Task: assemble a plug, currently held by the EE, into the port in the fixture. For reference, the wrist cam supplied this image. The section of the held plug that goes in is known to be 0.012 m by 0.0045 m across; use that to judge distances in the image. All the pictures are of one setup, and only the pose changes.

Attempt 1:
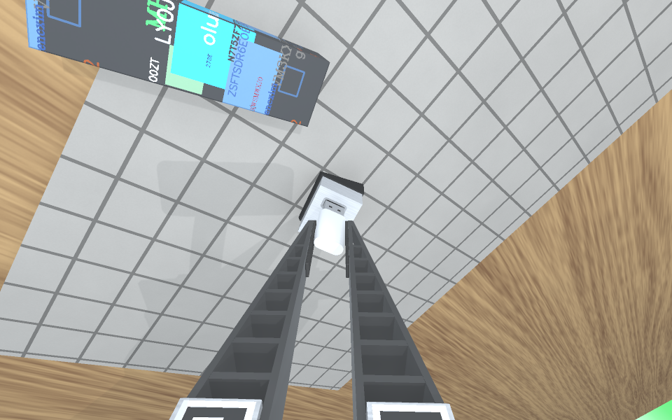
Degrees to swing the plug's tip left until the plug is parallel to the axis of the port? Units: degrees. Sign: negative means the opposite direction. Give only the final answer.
0

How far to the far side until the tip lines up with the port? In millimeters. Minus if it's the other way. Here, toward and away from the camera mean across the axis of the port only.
0

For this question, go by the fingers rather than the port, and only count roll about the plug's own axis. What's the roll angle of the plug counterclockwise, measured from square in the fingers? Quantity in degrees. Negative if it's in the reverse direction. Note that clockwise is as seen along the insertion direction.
-25

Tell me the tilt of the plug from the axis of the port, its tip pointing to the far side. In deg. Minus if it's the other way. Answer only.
0
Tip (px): (333, 207)
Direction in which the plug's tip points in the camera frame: [0.05, -0.45, 0.89]

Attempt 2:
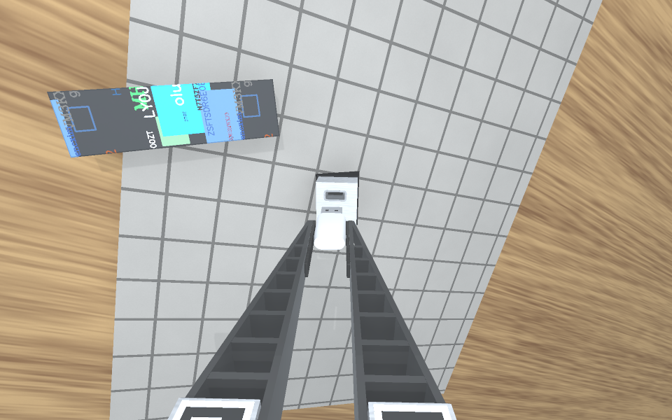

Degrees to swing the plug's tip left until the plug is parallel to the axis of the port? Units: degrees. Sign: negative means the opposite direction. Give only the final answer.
-3

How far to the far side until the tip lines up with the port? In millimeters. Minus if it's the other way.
-1

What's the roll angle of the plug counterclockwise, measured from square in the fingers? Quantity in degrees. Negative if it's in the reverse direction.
0

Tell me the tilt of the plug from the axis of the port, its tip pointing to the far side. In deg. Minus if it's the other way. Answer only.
-1
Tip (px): (332, 210)
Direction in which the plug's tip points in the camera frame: [0.02, -0.38, 0.93]

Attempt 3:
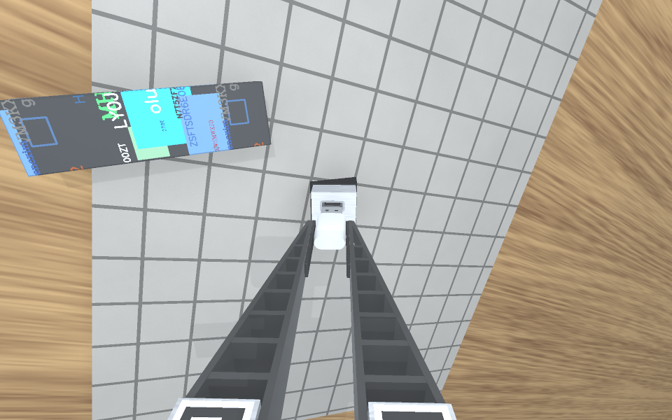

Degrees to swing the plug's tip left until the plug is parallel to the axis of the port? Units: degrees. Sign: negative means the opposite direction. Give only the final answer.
0

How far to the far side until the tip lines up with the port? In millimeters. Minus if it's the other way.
0

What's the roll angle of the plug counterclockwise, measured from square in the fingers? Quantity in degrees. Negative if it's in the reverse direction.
0

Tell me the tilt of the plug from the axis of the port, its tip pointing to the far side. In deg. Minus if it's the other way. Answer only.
0
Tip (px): (332, 210)
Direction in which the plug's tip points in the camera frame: [0.02, -0.38, 0.93]

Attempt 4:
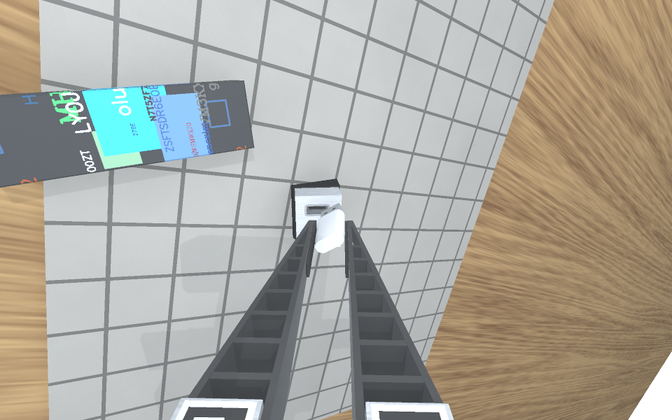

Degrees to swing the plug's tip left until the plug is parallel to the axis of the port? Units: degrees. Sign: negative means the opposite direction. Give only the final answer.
8

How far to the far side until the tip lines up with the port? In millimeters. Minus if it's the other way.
-2

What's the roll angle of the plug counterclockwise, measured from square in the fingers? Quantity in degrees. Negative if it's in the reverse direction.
30

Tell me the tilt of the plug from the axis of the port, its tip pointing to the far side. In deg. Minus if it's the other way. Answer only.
2
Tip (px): (332, 210)
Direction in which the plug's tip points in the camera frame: [0.02, -0.38, 0.93]

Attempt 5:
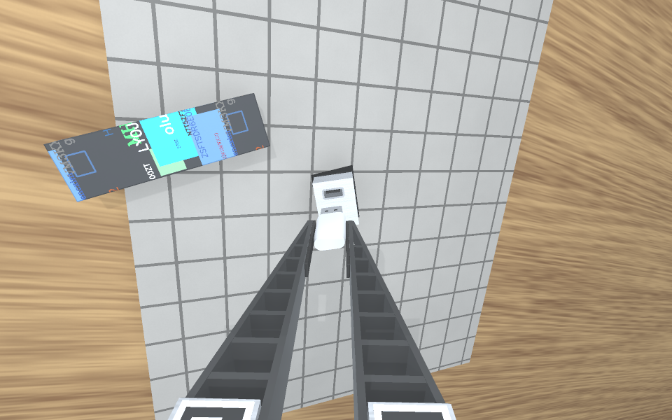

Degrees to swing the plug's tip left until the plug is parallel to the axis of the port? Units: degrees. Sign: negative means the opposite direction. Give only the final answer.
0

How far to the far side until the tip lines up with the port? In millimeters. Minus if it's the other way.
0

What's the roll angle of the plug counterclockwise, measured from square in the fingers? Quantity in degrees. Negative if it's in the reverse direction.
9

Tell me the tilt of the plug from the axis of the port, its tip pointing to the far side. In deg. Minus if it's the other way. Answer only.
0
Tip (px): (332, 210)
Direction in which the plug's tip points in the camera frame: [0.02, -0.38, 0.93]

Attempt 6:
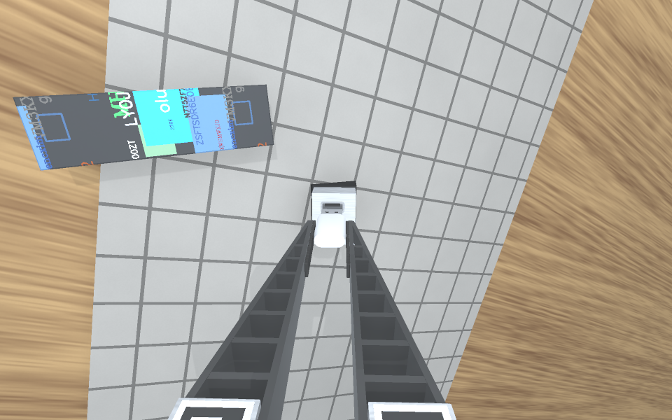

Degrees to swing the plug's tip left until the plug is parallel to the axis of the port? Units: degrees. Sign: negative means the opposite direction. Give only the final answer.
0

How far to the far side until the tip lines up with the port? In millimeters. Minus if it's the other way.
0

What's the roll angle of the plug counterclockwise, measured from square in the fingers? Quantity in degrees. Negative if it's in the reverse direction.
0

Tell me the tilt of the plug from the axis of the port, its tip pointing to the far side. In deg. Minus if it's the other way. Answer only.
0
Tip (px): (332, 212)
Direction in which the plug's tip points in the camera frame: [0.02, -0.31, 0.95]

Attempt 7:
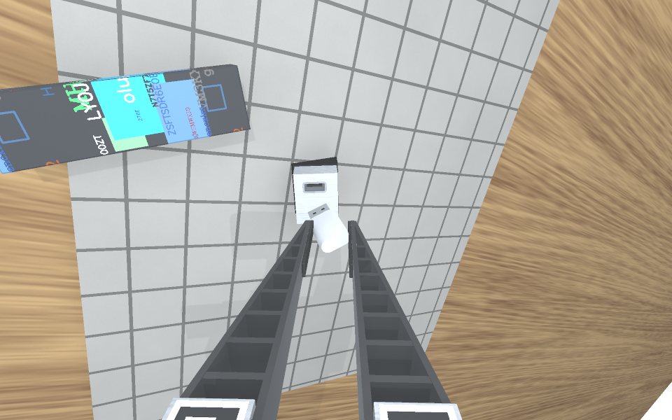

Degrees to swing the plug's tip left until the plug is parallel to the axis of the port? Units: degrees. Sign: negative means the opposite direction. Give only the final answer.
-11

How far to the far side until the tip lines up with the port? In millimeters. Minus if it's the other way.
-8

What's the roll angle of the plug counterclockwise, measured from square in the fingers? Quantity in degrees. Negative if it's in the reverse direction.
24

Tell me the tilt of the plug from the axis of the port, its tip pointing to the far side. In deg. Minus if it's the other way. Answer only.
5
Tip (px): (318, 210)
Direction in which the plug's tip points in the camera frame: [-0.25, -0.36, 0.90]

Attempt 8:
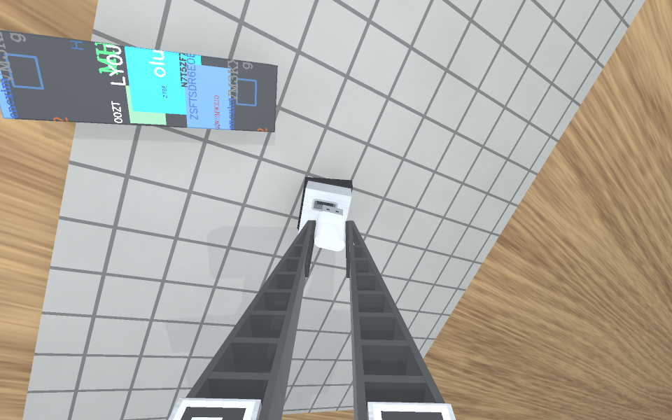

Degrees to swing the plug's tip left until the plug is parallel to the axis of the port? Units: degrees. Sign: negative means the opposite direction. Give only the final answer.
0

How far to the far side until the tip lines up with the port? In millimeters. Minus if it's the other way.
-1

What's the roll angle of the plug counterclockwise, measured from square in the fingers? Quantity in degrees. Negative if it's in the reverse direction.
-14

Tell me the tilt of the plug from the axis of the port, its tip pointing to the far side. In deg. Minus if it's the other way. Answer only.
0
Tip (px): (332, 210)
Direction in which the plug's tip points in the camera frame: [0.02, -0.38, 0.93]
